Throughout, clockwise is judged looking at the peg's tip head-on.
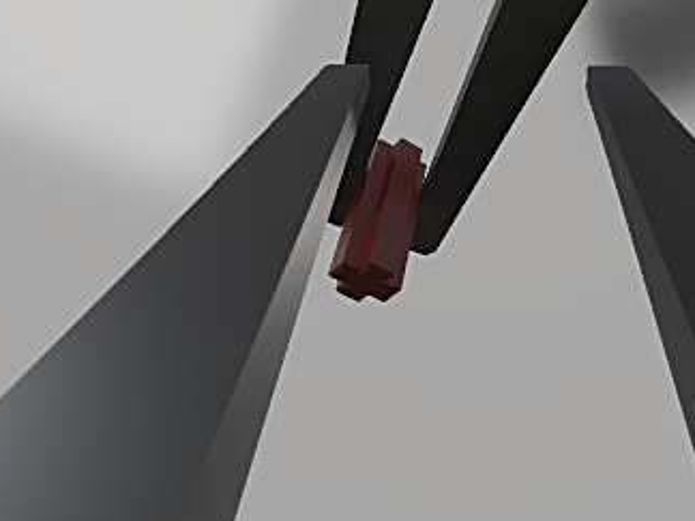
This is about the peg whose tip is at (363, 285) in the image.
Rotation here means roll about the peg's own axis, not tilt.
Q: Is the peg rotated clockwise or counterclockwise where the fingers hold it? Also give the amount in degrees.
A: Clockwise, 13°

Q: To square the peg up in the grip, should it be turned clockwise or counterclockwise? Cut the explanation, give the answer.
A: Counterclockwise
